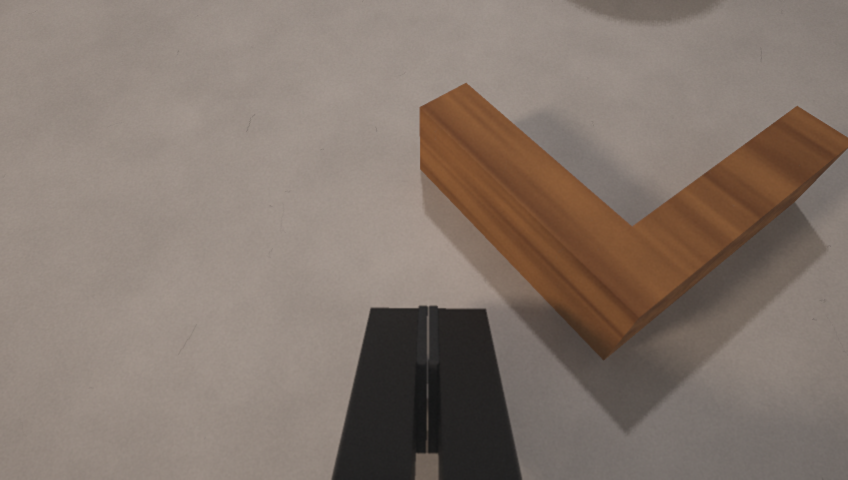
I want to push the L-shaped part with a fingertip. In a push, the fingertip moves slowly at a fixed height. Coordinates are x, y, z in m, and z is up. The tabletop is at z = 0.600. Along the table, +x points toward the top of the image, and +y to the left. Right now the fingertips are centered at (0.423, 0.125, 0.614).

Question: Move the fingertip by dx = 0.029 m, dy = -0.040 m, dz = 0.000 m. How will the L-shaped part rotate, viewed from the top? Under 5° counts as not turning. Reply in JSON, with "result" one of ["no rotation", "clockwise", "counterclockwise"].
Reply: {"result": "no rotation"}

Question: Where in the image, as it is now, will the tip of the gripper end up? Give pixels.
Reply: (573, 244)

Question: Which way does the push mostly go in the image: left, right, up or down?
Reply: right

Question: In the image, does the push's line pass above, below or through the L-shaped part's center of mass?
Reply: Through it
